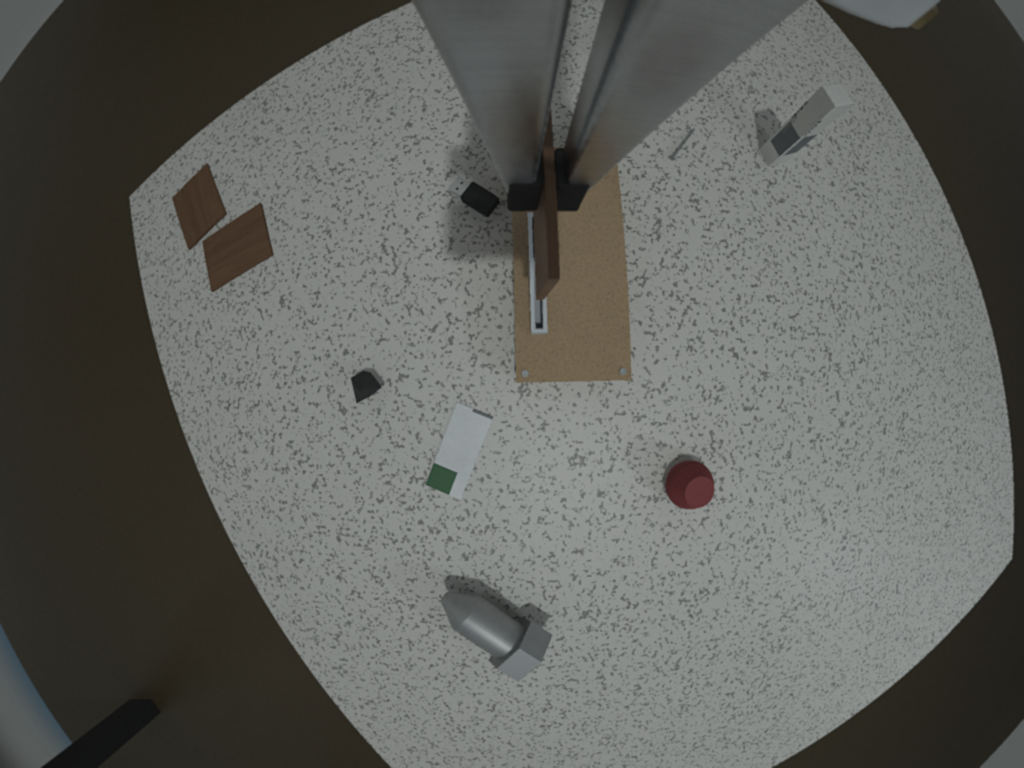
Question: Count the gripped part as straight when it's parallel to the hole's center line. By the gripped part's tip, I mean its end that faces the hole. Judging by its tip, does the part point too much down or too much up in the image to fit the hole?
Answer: up
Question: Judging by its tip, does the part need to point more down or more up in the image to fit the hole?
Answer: down
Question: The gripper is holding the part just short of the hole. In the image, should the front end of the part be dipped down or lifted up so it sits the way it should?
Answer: down
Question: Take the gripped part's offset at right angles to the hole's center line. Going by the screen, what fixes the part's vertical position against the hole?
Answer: Bring it lower
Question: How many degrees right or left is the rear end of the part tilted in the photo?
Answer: 3.7° right.
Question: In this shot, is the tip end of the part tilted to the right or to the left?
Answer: It's tilted to the left.
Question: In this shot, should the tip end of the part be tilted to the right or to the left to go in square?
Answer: It should be tilted to the right.
